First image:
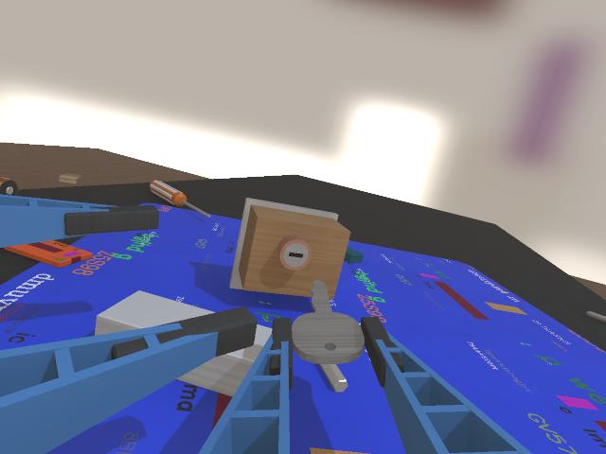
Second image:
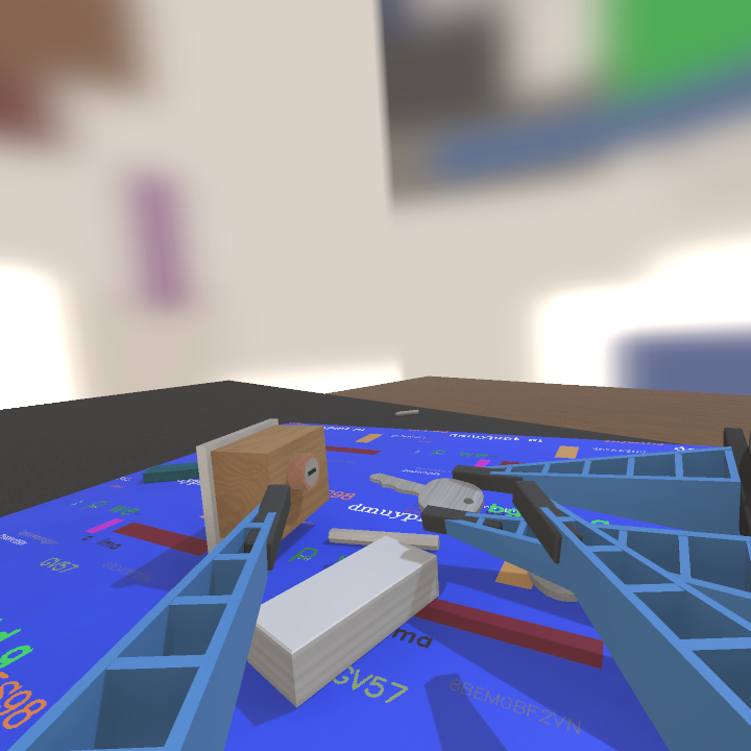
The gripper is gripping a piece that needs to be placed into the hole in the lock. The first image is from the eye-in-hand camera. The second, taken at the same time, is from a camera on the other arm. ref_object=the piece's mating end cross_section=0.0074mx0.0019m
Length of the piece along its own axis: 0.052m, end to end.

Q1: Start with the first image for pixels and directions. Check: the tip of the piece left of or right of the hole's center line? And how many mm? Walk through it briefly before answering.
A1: Tip at (316, 281), hole at (296, 255)
Gap along the axis ≈ 28.7 mm
Pushed straight in, it lands at (301, 260)
Its miss has a component of 5.3 px right
Scale that way ≈ 1.86 px/mm
Offset = 5.3 / 1.86 = 2.8 mm
Answer: 2.8 mm right
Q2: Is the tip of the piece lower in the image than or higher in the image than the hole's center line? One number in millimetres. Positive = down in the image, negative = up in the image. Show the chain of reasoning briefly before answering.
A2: Tip at (316, 281), hole at (296, 255)
Gap along the axis ≈ 28.7 mm
Pushed straight in, it lands at (301, 260)
Its miss has a component of 5.4 px down in the image
Scale that way ≈ 1.78 px/mm
Offset = 5.4 / 1.78 = 3.0 mm
Answer: 3.0
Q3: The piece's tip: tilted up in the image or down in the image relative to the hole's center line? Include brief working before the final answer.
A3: Tip at (316, 281)
50 mm back along its center line: (331, 357)
If it were straight, that would be at (358, 342)
The difference has a component of 12.9 px down in the image
At about 2.62 px/mm, that's 12.9 / 2.62 = 4.9 mm
Its tail end leans asin(4.9 / 50) = 6° that way, so its tip points up in the image
Answer: up
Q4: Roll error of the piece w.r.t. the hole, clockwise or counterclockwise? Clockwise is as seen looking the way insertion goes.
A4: counterclockwise
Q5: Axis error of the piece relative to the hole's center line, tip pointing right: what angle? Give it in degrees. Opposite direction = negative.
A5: 10
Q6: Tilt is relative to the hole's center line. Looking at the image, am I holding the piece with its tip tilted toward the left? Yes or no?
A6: No
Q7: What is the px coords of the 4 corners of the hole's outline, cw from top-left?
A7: (289, 252), (303, 254), (302, 257), (288, 256)
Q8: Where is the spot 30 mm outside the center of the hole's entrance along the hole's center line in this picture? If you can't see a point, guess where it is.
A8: (311, 277)
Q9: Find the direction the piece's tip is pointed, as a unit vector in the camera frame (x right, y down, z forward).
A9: [-0.07, -0.37, 0.93]
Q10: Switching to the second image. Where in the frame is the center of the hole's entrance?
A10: (311, 471)
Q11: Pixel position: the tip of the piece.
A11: (370, 477)
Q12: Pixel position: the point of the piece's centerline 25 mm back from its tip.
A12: (420, 490)
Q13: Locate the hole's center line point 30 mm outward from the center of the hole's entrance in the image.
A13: (370, 475)
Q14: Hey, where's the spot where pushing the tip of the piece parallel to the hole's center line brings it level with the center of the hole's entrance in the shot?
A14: (315, 474)
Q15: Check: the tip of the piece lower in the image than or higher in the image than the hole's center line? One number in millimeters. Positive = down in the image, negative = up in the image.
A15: 1.0
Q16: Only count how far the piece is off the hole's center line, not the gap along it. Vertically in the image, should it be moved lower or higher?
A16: Higher
